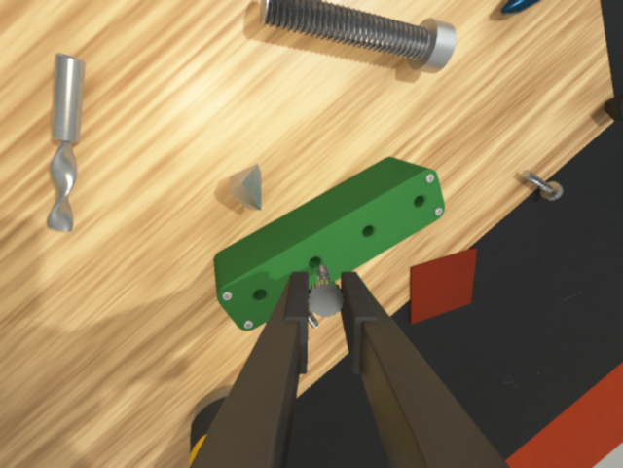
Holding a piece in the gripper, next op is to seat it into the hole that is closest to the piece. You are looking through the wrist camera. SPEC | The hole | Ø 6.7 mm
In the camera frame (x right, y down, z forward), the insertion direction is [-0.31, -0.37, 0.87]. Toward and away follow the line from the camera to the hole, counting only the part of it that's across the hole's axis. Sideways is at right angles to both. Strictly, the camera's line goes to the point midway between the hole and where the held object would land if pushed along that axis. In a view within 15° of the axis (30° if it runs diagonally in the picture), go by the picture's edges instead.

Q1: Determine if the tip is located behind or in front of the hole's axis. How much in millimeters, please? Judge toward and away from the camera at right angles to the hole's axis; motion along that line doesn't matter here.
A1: behind, 0.6 mm
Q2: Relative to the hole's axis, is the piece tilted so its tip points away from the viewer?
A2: yes
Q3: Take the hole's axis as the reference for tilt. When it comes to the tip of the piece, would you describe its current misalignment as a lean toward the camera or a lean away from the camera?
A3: Away
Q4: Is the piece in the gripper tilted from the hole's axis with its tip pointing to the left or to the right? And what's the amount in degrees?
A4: right, 9°
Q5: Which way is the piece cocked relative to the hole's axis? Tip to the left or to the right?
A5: right
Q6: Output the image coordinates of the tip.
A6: (322, 269)
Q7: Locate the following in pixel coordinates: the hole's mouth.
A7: (315, 263)
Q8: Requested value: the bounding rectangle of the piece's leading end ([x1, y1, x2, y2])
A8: [316, 264, 328, 275]
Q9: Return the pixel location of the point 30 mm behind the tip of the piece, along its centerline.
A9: (324, 291)
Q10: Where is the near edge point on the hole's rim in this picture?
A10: (312, 259)
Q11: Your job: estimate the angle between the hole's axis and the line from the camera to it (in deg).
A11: 34°
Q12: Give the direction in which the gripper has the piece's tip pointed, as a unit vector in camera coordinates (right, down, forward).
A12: [0.00, -0.20, 0.98]
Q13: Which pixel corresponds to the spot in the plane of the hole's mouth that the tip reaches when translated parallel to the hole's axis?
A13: (317, 263)
